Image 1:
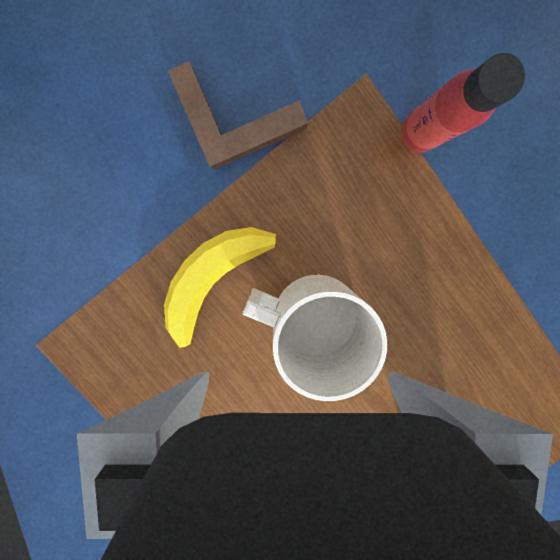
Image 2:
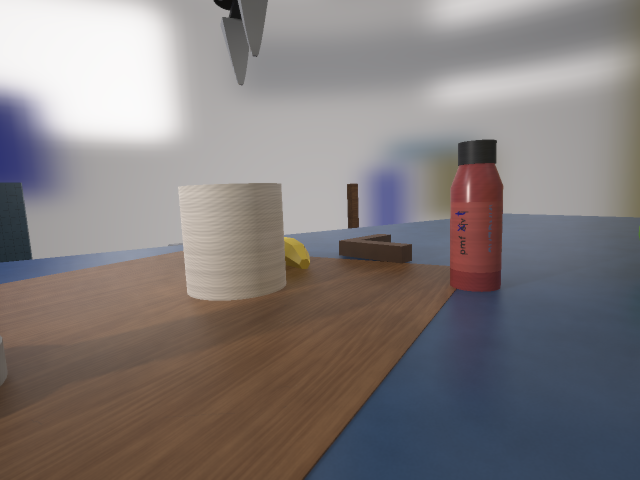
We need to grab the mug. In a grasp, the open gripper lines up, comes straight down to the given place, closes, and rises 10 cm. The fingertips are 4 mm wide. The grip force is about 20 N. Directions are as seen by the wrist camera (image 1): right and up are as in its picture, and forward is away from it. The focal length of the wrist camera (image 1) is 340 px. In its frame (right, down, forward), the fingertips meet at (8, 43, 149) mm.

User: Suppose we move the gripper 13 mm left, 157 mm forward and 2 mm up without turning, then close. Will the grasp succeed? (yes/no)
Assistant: yes

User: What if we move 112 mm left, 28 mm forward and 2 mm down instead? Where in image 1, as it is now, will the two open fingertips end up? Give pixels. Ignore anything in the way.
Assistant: (4, 365) and (156, 365)

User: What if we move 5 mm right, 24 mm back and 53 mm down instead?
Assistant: (208, 539) and (423, 538)

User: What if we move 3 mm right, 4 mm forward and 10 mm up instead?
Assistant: (217, 351) and (391, 352)

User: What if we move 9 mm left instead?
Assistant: (188, 376) and (368, 377)
